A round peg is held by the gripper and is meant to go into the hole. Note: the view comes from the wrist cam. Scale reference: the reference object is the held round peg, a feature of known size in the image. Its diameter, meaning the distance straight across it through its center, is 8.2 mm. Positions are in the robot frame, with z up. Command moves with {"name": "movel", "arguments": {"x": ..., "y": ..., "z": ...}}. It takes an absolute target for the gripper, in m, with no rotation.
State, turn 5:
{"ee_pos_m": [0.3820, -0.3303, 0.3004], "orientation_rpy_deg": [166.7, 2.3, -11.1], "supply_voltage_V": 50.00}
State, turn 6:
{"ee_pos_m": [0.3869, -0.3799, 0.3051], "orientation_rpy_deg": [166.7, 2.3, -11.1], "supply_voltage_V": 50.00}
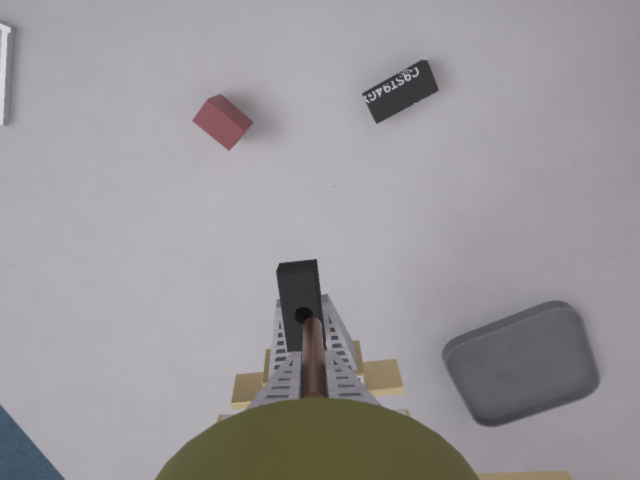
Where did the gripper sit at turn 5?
[0.3820, -0.3303, 0.3004]
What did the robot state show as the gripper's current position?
[0.3869, -0.3799, 0.3051]
